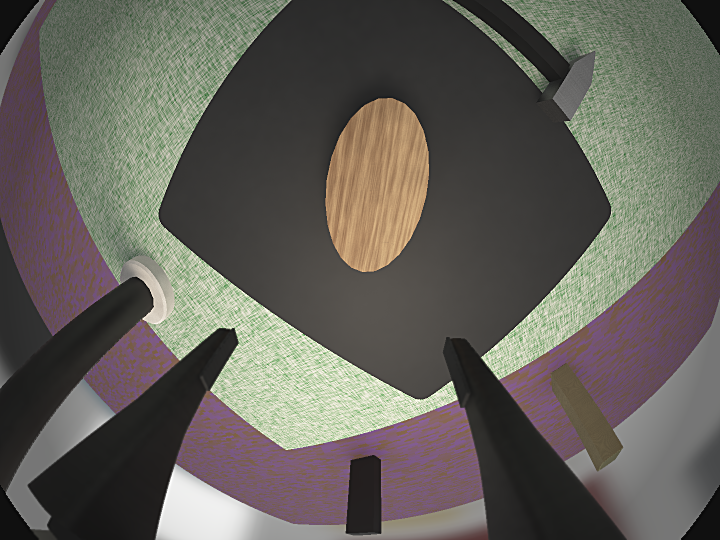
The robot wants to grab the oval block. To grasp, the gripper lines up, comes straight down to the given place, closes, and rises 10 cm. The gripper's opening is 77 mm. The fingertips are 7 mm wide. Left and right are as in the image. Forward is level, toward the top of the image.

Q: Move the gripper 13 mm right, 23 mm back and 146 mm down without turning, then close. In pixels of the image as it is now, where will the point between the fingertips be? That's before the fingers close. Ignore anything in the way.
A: (371, 257)

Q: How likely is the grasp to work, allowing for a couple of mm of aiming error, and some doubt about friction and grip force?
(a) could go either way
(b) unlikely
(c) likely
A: b
